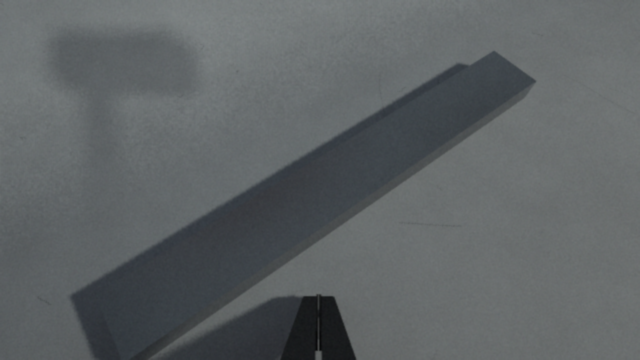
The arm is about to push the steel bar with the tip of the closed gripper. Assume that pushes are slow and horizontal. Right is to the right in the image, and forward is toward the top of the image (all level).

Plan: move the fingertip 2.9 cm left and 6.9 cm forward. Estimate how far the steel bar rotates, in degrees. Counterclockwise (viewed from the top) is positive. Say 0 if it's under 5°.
-26

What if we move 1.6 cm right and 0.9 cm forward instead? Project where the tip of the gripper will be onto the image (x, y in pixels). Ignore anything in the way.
(357, 280)

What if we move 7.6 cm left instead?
(124, 303)

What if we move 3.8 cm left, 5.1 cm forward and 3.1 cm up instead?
(220, 150)
